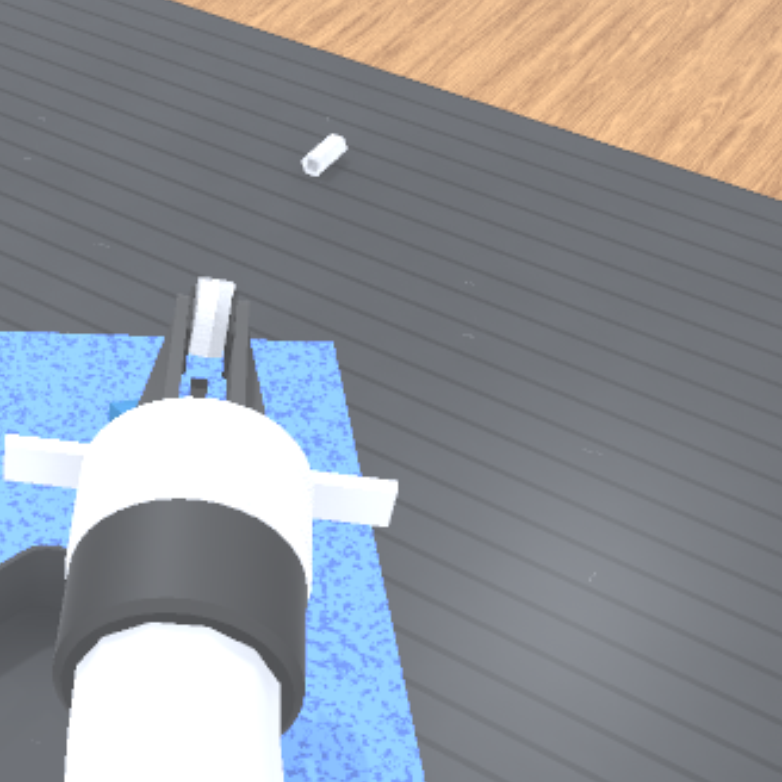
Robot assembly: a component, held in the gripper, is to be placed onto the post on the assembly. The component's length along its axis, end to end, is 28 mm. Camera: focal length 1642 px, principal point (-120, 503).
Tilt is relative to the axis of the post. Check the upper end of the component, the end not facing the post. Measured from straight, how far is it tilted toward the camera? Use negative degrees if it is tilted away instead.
-29°
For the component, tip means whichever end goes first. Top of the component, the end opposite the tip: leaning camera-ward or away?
Away
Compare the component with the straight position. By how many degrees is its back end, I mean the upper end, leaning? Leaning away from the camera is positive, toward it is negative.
+29°
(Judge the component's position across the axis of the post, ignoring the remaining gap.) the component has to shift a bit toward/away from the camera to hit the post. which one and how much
toward, 4.7 mm
